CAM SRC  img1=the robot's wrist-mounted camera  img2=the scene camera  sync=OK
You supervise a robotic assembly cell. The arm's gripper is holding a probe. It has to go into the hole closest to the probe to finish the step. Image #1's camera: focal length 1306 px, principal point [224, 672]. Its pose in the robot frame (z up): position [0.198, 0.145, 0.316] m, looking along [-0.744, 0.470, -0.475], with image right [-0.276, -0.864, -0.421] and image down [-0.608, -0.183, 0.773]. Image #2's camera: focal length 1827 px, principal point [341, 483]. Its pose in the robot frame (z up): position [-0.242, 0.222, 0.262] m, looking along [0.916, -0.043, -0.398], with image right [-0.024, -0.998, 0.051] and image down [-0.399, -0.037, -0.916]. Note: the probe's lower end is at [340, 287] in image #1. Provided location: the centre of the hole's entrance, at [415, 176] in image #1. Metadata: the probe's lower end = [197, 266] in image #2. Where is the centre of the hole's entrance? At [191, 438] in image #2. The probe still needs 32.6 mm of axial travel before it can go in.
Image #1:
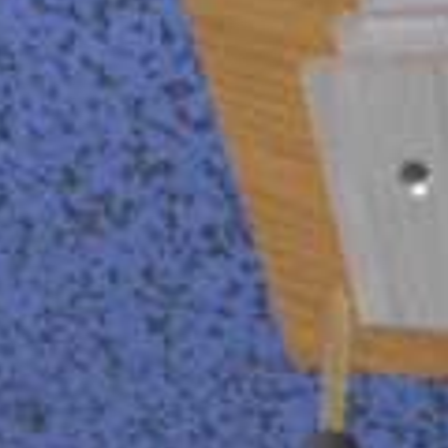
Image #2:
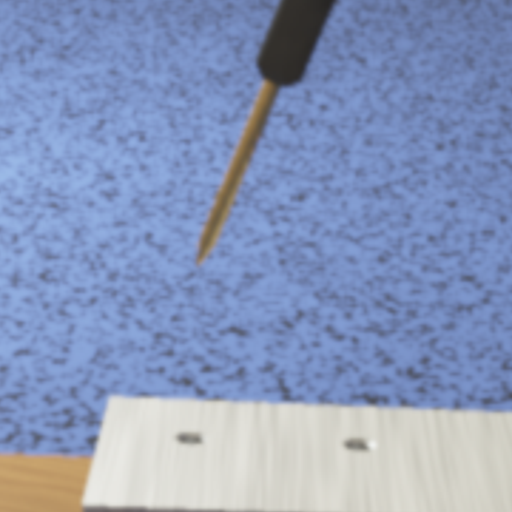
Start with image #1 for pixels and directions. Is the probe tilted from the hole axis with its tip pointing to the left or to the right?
left
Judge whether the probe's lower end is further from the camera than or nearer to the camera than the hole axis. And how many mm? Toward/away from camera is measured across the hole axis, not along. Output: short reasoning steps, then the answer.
Image #1: tip at [340, 287], hole at [415, 176]
Image #2: tip at [197, 266], hole at [191, 438]
Let g be the gap along the axis, d the offset away from image #1's camera, and s the offset to the right in image #1
s ≈ -1.2 mm
In image #1 it looks 19.2 mm out along the axis: 0.64 g + 0.77 d = 19.2
In image #2 it looks 31.1 mm out along the axis: 0.93 g - 0.29 d - 0.24 s = 31.1
Solving: g = 32.5 mm, d = -2.1 mm
Answer: nearer, 2.1 mm
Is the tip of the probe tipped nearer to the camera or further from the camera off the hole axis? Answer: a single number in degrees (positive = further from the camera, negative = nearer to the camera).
13
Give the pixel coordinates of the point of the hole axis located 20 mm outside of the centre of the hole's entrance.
[371, 250]
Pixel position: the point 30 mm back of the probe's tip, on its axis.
[332, 414]
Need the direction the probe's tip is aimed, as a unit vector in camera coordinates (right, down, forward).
[0.09, -0.78, 0.61]
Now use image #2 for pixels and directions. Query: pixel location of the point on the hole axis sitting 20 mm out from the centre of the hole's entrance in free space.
[193, 336]
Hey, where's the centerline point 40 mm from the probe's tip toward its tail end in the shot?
[282, 61]
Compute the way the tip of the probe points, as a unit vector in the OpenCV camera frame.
[-0.40, 0.85, 0.35]
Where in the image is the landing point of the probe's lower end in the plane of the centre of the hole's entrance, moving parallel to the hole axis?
[193, 433]
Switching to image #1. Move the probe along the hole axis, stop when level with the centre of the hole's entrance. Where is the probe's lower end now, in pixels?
[414, 163]
